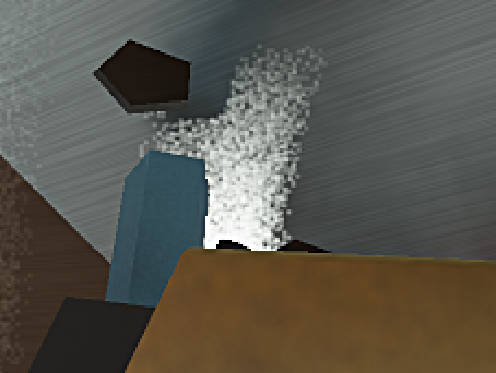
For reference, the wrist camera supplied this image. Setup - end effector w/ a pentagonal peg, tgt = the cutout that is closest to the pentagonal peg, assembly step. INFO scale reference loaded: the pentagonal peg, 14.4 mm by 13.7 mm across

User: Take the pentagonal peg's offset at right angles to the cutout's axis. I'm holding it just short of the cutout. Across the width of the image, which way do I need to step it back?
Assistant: To the left.
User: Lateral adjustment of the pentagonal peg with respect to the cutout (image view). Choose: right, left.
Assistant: Left
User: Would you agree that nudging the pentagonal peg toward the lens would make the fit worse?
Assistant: No
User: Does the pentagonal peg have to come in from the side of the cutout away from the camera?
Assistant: Yes
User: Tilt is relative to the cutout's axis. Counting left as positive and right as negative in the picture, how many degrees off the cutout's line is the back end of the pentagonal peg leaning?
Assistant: -5°
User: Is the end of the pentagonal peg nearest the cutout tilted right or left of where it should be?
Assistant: left
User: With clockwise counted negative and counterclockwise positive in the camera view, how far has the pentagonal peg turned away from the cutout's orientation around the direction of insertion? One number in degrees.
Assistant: +9°
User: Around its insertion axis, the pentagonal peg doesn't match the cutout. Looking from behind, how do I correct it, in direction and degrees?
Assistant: Clockwise by 9°
